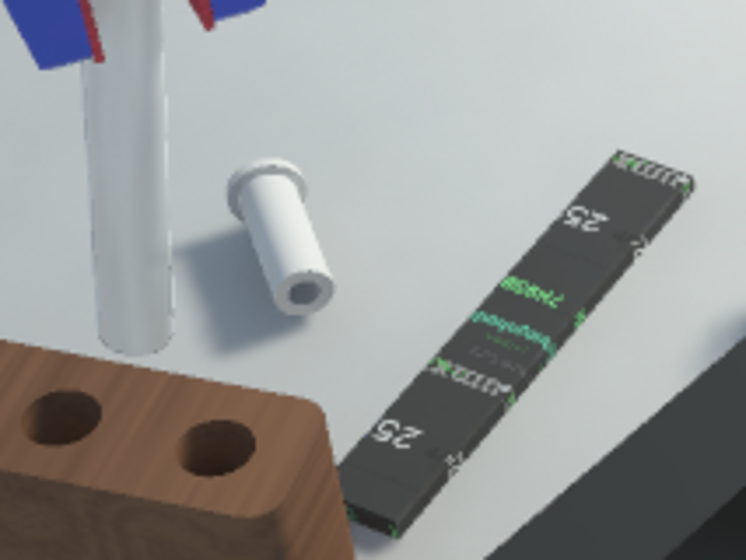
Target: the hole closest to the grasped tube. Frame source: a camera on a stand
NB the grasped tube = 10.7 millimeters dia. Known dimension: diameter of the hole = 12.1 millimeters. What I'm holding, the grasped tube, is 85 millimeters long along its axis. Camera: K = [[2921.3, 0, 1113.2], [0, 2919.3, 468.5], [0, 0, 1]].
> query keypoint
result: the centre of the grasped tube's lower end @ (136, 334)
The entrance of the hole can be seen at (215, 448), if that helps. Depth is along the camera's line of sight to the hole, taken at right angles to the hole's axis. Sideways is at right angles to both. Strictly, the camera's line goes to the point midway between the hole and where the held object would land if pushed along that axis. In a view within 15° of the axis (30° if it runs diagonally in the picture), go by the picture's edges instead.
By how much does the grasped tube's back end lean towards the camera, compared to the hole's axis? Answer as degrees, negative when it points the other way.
0
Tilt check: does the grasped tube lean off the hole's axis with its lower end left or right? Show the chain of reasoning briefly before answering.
Lower end at (136, 334)
50 mm back along its center line: (122, 59)
If it were straight, that would be at (63, 68)
The difference has a component of 59.4 px right
At about 7.82 px/mm, that's 59.4 / 7.82 = 7.6 mm
Its back end leans asin(7.6 / 50) = 9° that way, so its lower end points left
So: Left
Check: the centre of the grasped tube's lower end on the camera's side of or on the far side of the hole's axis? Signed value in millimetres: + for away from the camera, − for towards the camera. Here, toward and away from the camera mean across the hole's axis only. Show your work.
Lower end at (136, 334), hole at (215, 448)
Gap along the axis ≈ 27.9 mm
Pushed straight in, it lands at (171, 463)
Its miss has a component of 4.9 px towards the camera
Scale that way ≈ 4.67 px/mm
Offset = 4.9 / 4.67 = 1.0 mm
So: -1.0
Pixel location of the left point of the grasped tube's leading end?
(101, 338)
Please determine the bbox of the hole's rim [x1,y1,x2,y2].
[174, 419, 255, 476]
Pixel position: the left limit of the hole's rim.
(175, 457)
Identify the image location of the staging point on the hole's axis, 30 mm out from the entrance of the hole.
(179, 308)
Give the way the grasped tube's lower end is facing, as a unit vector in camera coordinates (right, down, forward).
[-0.19, 0.71, 0.68]
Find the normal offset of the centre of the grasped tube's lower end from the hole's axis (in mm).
6.9 mm
